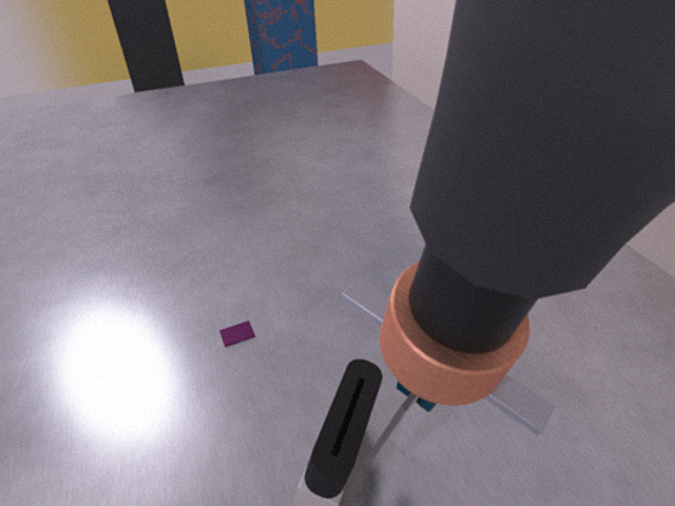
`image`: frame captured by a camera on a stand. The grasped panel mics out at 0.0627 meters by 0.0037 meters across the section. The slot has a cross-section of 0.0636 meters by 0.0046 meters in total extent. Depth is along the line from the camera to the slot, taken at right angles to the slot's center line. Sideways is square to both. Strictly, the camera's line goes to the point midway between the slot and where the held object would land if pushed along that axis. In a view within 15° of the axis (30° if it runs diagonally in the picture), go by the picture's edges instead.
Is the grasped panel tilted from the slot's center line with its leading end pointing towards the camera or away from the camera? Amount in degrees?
away, 0.3 degrees
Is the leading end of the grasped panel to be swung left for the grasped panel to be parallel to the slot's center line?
no
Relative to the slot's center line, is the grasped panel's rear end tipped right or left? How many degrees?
right, 3.2 degrees
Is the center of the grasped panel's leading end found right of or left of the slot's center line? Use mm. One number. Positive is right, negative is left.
+29.2
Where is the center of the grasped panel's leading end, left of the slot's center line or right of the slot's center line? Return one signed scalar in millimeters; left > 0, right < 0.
-29.2
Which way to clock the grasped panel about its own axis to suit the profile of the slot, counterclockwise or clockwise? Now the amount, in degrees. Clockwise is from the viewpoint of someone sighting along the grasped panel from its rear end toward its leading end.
counterclockwise, 17.6 degrees
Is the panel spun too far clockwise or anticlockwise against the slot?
clockwise
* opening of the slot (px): (349, 414)
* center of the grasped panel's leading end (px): (390, 430)
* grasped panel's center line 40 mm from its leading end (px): (411, 400)
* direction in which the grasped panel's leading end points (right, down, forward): [-0.24, 0.70, 0.67]
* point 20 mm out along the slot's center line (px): (355, 398)
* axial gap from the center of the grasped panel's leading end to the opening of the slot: 0.4 mm
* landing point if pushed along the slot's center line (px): (390, 430)
